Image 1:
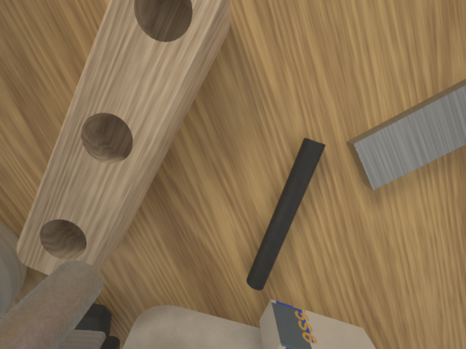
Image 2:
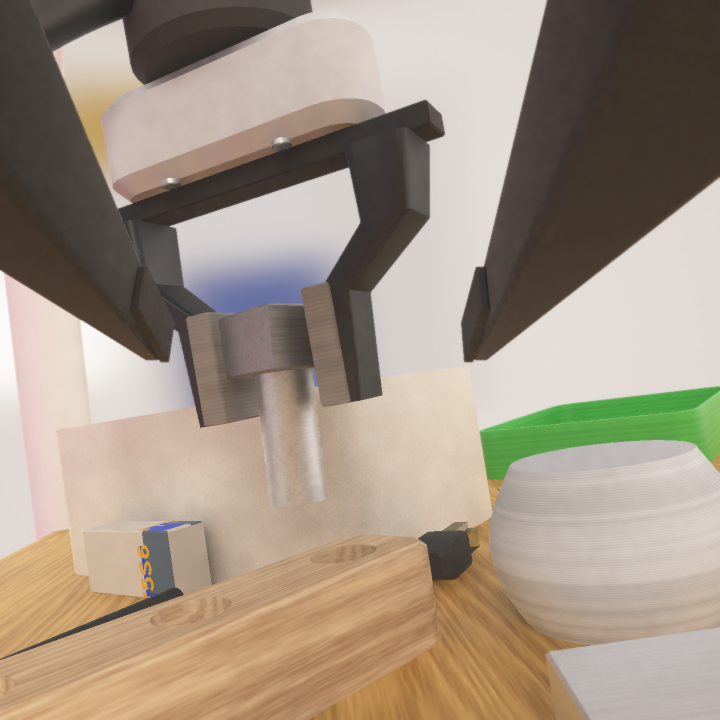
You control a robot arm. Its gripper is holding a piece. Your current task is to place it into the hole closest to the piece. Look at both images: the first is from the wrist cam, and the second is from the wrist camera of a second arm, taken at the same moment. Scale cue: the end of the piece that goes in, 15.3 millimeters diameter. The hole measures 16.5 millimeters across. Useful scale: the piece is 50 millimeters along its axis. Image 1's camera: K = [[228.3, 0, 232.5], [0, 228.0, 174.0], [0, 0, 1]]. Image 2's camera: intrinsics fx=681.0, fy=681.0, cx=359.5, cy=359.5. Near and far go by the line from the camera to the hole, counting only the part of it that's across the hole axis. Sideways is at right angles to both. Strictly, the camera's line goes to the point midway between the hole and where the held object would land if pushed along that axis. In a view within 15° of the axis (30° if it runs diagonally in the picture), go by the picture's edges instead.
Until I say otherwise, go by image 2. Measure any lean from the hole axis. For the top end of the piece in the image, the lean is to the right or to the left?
right

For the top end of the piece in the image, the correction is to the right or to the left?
left

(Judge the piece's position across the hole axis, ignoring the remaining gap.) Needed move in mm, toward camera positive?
11 mm

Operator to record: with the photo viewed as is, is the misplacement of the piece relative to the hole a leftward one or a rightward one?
Leftward
